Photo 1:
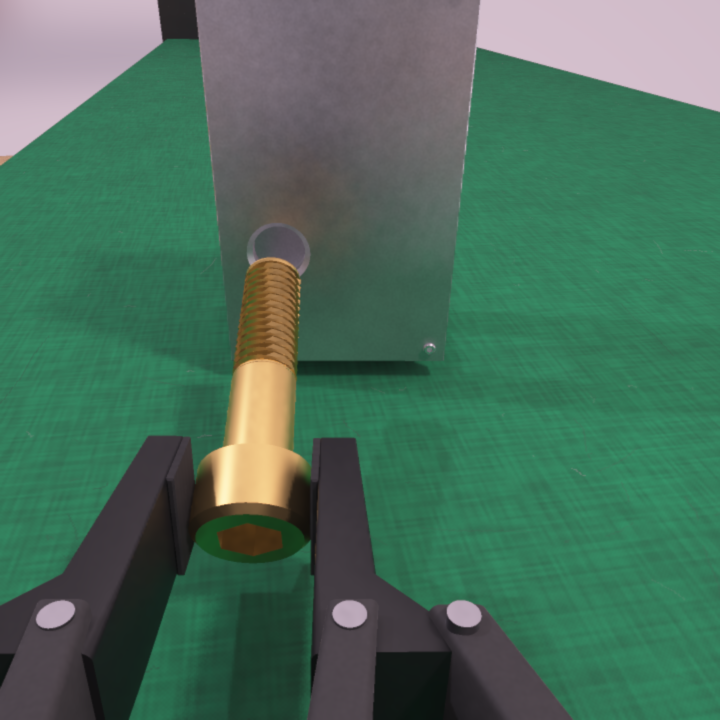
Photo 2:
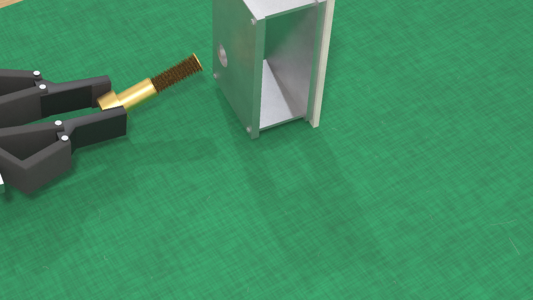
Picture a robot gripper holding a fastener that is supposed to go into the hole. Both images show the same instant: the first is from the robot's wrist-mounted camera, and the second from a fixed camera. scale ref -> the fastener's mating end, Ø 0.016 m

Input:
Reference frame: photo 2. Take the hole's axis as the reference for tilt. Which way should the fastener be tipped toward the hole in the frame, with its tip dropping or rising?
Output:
dropping
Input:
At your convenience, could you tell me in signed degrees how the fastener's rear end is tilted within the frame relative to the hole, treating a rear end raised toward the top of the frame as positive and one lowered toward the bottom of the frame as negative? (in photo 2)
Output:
-12°
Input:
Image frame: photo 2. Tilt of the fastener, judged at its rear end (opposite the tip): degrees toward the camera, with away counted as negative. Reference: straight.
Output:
-12°
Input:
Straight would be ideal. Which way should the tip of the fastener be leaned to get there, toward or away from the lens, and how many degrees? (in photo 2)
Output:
Away from the lens, 12°
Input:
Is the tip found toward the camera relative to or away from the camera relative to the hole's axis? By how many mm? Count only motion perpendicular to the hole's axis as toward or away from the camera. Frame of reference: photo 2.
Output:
0.0 mm
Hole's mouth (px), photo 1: (278, 253)
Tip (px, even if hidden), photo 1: (273, 277)
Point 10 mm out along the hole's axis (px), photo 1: (275, 265)
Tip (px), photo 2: (198, 61)
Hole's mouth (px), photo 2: (221, 54)
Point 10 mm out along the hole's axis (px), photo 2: (209, 58)
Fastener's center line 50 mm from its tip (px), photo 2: (139, 94)
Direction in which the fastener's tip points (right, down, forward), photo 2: [0.87, -0.49, 0.08]
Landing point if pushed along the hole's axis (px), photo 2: (221, 54)
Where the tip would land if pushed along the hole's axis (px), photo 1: (278, 253)
